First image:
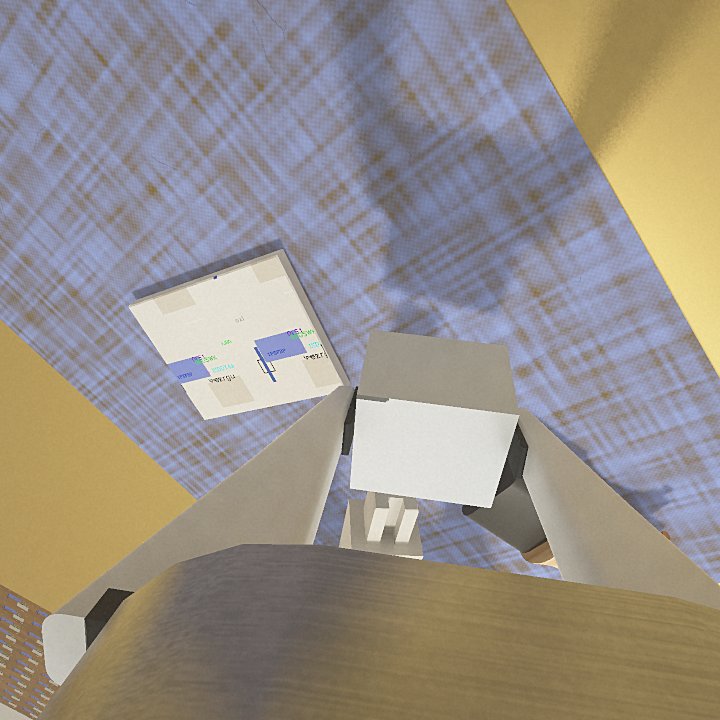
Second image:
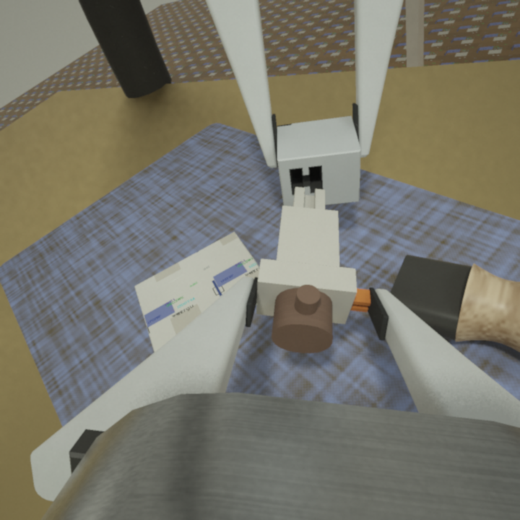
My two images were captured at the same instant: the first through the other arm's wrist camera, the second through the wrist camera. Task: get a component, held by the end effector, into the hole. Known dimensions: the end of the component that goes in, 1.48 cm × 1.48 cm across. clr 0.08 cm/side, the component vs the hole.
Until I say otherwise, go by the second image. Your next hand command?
Swing the component's tail end 5° right and 2° toward the camera, pivoting on its tip. Turn it 11° counterclockwise, as seen from its tail end. Shift the component 0.6 mm toward the camera. Then push it straight in.
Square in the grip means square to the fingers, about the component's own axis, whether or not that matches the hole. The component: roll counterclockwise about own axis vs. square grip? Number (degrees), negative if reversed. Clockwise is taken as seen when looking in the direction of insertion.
-2
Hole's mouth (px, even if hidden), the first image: (399, 461)
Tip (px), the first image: (394, 491)
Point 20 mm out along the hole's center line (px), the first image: (393, 502)
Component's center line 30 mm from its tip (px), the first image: (380, 542)
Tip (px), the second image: (308, 199)
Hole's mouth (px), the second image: (306, 180)
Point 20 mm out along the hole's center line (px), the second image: (308, 204)
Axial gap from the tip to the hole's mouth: 15.2 mm
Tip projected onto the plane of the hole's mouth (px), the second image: (306, 181)
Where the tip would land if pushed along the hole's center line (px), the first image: (399, 459)
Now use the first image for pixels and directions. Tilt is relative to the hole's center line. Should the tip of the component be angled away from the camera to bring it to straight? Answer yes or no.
yes
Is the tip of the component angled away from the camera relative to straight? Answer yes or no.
no
